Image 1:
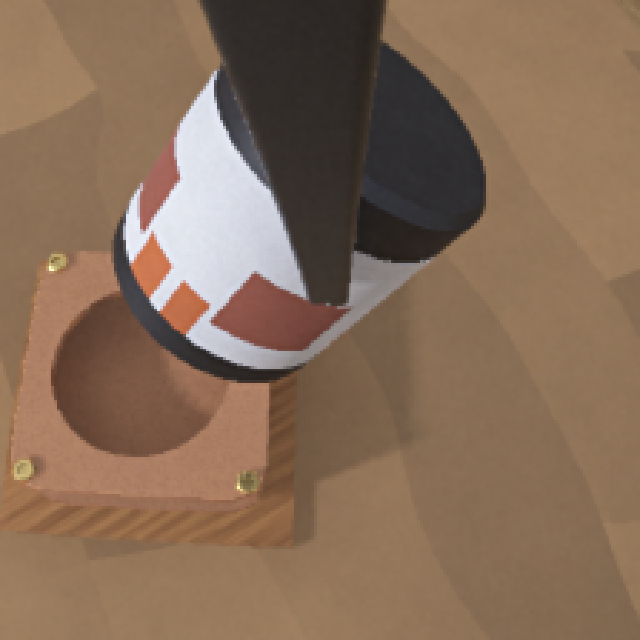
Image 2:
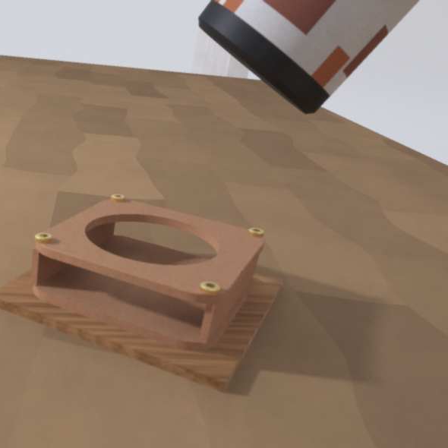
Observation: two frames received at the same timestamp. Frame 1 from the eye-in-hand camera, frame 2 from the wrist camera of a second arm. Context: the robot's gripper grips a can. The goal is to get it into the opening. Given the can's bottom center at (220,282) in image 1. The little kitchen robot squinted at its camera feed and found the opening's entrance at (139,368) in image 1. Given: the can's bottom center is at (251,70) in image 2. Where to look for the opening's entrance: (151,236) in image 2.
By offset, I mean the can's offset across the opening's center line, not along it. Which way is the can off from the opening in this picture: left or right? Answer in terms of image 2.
right

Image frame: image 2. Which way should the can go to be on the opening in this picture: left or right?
left

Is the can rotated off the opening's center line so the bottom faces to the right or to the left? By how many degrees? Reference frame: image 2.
Left, 30.3 degrees

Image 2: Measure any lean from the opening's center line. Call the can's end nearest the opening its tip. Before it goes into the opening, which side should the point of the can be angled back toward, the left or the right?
It should be angled back toward the right.

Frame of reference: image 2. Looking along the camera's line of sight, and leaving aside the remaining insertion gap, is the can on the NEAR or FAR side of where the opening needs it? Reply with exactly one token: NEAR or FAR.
NEAR

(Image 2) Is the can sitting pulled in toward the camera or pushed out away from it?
Pulled in toward the camera, 13.7 mm.
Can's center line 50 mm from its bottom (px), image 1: (361,125)
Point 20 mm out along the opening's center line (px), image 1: (130,342)
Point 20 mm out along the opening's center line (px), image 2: (159,191)
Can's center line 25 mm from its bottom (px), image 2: (307,3)
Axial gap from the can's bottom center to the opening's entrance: 70.8 mm
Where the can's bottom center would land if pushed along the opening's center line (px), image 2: (209,259)
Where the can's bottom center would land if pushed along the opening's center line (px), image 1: (225,392)

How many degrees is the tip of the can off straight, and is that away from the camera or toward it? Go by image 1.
3.1°, toward the camera
